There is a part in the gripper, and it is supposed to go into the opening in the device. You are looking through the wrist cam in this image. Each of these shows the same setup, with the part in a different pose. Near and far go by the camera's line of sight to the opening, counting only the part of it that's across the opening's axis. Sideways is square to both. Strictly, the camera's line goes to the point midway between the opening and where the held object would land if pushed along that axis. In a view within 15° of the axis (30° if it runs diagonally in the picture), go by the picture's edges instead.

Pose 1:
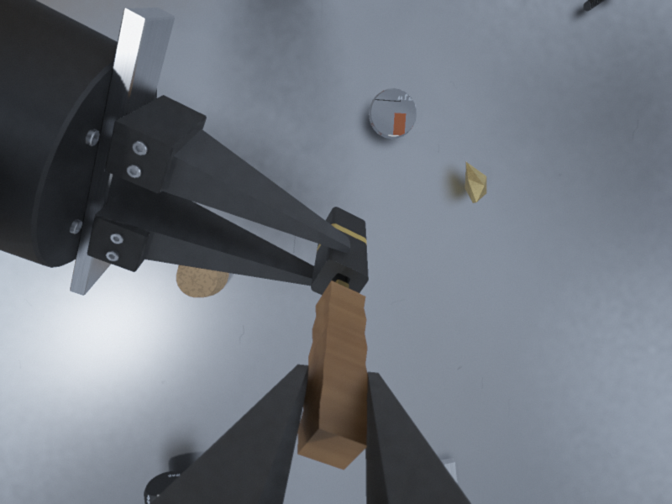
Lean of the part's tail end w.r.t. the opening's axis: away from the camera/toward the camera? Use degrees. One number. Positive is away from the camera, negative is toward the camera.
0

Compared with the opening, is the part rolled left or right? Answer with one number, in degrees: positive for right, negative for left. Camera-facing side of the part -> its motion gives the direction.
0

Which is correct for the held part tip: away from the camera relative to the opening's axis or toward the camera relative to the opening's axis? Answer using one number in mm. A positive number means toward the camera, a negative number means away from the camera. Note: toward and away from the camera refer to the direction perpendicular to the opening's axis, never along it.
0.0

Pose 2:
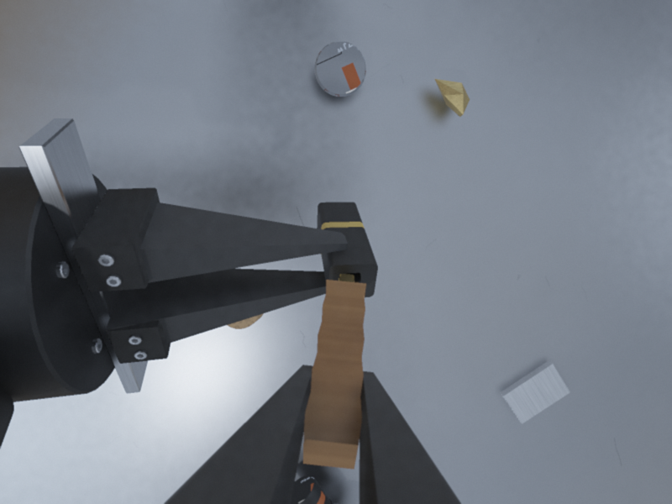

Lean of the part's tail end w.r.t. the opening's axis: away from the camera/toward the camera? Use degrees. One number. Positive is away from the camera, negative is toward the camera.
-3

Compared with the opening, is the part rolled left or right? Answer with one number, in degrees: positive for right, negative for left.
0

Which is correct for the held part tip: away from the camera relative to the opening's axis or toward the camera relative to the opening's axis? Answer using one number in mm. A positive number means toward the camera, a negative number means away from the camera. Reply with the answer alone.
1.3

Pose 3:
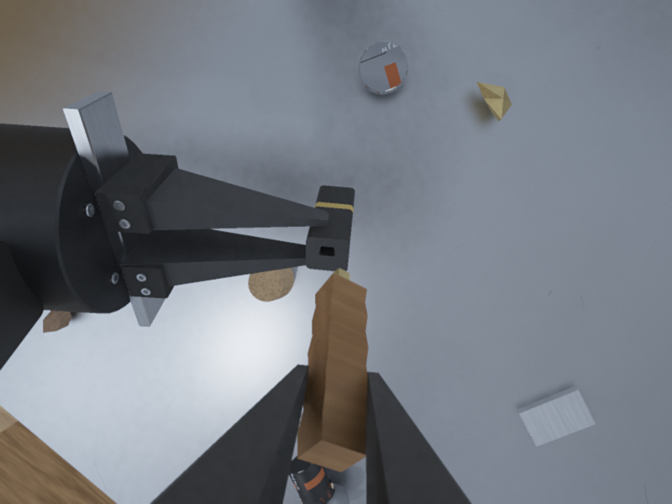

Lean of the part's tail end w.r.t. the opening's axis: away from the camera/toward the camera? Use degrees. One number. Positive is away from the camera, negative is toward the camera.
2

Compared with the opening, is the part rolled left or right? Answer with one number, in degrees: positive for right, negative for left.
29

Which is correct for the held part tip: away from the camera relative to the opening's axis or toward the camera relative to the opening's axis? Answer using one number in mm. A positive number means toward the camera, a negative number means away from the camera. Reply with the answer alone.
5.2

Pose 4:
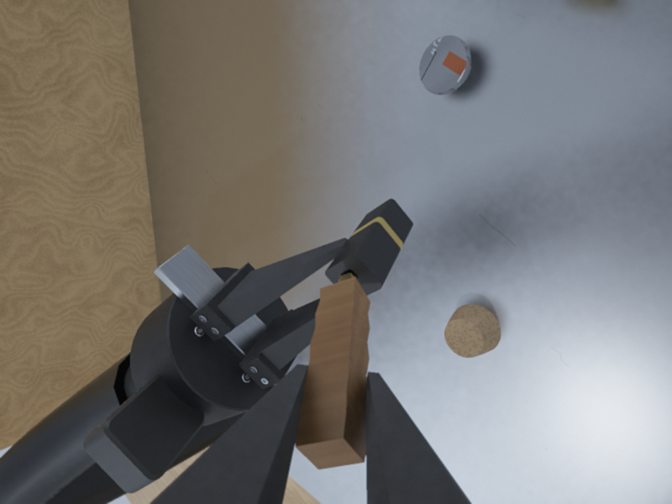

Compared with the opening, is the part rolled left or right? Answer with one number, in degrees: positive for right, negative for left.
18

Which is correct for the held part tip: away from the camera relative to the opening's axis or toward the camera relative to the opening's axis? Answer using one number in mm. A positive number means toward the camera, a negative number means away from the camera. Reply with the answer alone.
0.1

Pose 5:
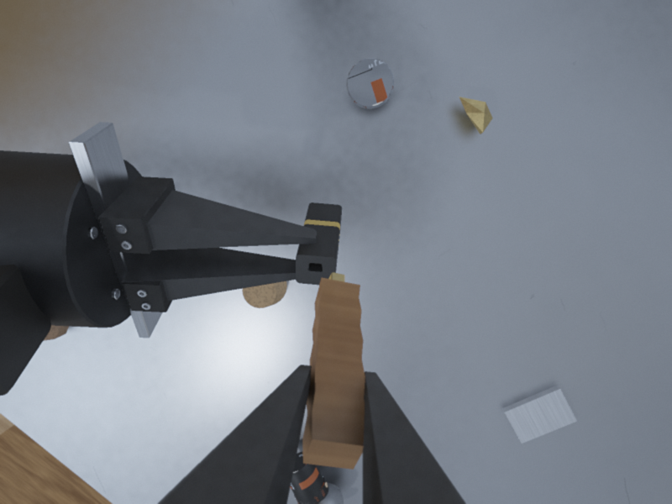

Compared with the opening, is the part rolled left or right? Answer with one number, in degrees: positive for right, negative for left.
10

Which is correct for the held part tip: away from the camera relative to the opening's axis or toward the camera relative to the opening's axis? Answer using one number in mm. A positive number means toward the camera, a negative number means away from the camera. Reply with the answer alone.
17.0

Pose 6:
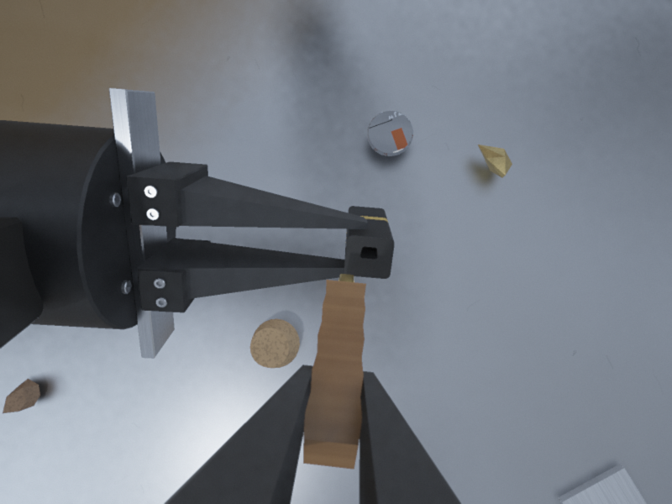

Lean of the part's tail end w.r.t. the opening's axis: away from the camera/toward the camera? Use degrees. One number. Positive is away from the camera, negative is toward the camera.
15

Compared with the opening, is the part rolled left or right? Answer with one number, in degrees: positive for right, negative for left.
0

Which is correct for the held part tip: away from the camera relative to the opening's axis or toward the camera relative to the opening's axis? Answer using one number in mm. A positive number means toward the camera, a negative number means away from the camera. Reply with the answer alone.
-6.6

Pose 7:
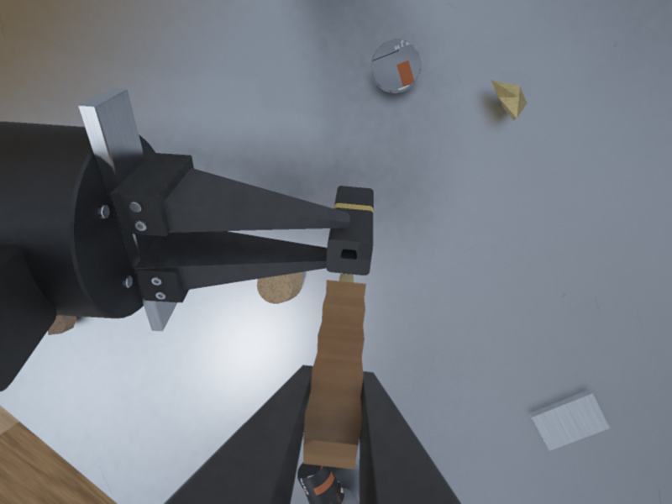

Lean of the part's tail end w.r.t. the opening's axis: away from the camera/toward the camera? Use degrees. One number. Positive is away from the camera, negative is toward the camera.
0

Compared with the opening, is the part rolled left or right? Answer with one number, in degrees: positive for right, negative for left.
0

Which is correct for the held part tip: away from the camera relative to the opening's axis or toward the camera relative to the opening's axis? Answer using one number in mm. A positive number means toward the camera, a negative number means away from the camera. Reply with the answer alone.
0.0

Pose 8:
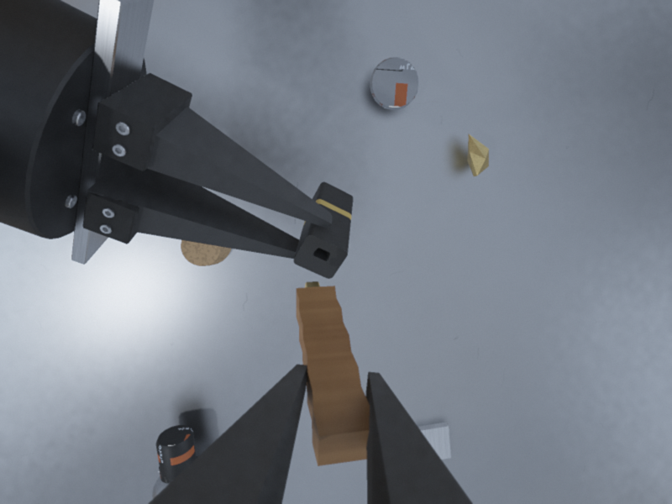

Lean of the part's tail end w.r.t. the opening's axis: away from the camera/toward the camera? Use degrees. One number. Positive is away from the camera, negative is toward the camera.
-7

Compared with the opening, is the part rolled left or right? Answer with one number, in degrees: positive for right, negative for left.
-24

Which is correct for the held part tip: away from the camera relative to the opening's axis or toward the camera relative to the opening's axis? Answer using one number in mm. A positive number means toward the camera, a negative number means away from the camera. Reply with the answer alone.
-3.5
